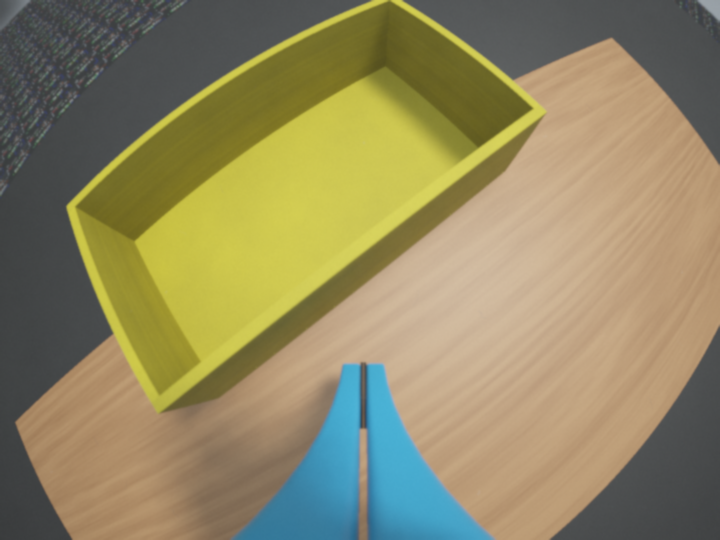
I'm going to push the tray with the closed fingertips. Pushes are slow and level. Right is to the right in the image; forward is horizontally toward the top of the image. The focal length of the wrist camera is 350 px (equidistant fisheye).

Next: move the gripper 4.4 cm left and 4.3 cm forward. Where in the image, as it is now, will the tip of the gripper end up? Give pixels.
(246, 255)

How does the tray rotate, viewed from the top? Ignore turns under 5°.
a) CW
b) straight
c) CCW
a
